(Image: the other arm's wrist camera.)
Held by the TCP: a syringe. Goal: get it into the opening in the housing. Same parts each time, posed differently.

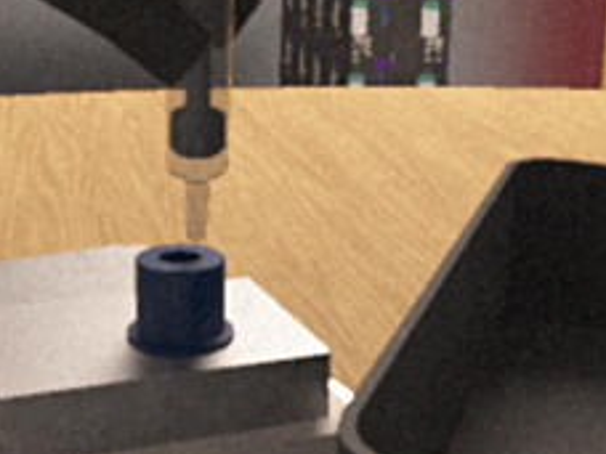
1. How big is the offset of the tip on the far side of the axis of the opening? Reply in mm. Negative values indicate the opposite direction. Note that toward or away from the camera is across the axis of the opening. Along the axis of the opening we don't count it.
0.3
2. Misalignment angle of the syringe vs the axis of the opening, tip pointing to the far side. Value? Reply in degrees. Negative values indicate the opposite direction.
21
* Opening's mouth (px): [179, 256]
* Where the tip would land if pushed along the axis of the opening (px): [196, 256]

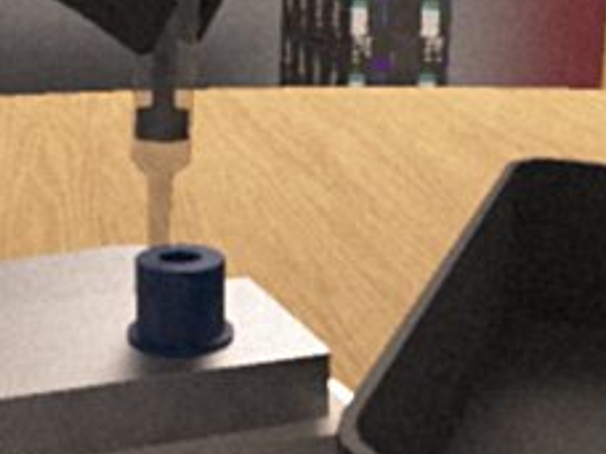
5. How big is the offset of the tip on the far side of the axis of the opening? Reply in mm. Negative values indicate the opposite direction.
-0.9
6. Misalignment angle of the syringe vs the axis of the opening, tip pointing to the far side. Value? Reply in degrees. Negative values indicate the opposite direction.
-3
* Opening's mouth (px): [179, 256]
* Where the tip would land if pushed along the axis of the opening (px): [157, 258]

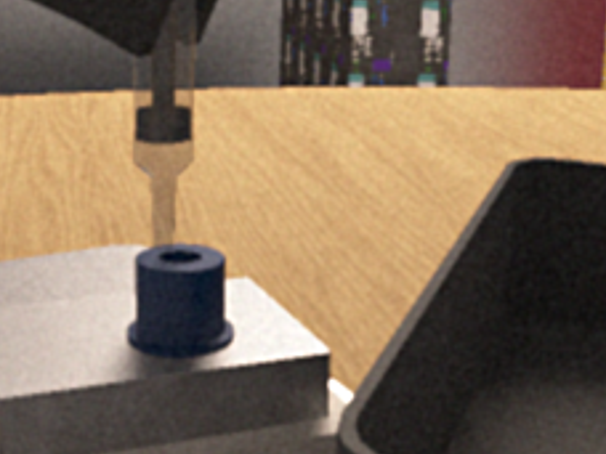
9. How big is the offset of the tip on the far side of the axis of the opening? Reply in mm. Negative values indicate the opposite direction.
-2.1
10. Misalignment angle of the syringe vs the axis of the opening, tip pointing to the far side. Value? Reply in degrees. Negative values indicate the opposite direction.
0
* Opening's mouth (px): [179, 256]
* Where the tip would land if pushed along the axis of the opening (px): [164, 260]

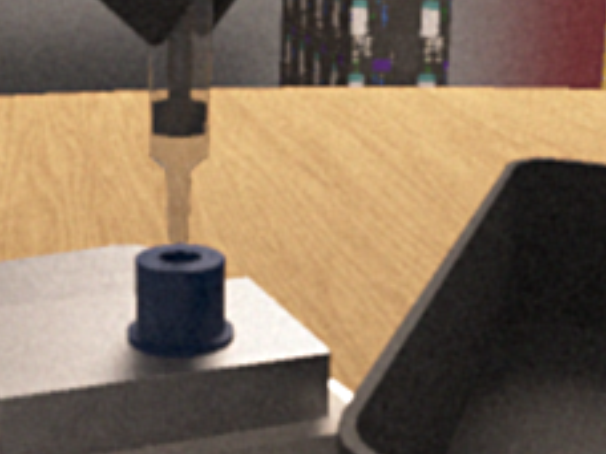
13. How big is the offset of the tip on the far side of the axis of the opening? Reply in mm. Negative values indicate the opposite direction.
-1.4
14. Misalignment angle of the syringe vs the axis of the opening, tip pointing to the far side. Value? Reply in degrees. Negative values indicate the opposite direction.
0
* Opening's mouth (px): [179, 256]
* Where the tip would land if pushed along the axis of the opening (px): [178, 258]

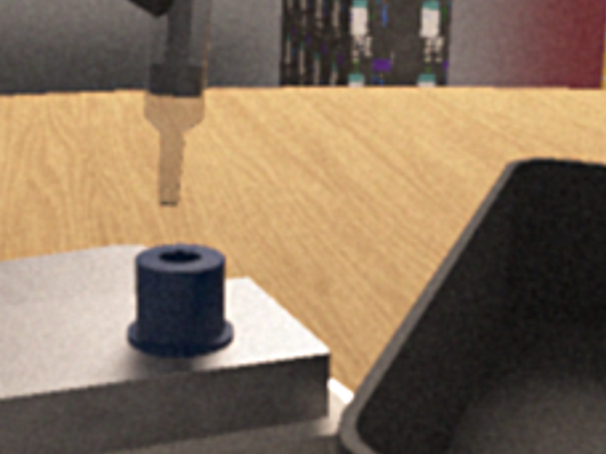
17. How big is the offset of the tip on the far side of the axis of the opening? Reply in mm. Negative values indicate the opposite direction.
3.5
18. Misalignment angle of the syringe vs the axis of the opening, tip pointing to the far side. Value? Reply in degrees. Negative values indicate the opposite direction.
-5
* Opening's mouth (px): [179, 256]
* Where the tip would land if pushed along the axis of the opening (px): [168, 251]

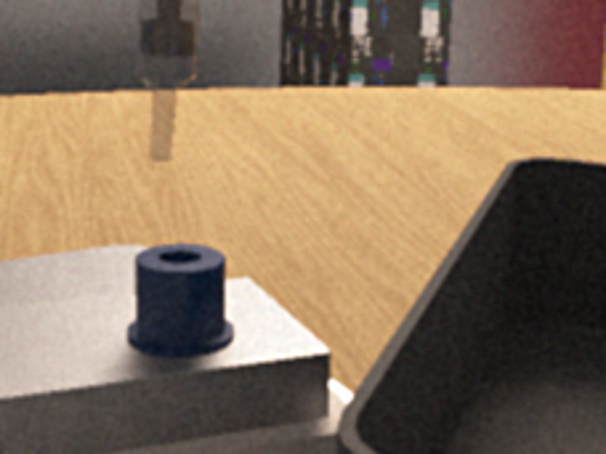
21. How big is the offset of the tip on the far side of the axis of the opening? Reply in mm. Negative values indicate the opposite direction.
7.6
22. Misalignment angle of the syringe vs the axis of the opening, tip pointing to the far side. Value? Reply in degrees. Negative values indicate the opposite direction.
3
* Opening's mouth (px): [179, 256]
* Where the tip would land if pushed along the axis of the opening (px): [161, 245]
